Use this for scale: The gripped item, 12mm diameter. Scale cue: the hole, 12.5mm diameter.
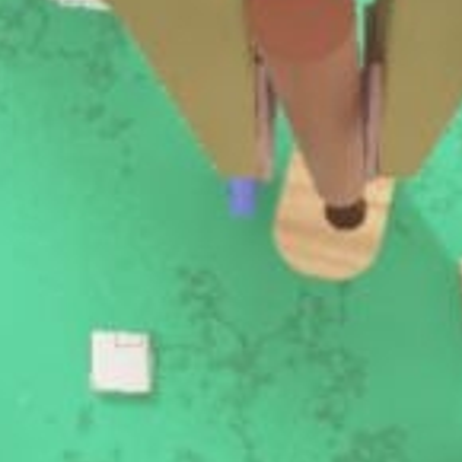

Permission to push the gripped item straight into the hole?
Not yet. Tilt the gripped item's top 4° right and 3° down in the image, pivoting on its tip. Move the gripped item 2.7 mm right and 1.9 mm down in the image. Then slide it straight in.
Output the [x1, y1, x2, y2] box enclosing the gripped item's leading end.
[313, 154, 366, 206]
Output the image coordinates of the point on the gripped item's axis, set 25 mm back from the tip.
[334, 153]
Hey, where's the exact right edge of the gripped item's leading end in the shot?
[366, 179]
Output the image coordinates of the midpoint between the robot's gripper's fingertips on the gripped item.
[318, 144]
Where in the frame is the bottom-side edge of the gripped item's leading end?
[340, 206]
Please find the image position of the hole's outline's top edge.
[345, 187]
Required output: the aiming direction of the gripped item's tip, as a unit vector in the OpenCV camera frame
[0.08, 0.22, 0.97]
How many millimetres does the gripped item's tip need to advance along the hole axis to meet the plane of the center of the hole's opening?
Can't tell exactly from nearly end-on: about 36 to 57 mm. A look from the side would help.
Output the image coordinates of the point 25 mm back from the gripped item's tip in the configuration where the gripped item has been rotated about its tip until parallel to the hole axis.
[344, 159]
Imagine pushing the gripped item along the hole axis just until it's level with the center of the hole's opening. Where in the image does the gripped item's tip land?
[336, 202]
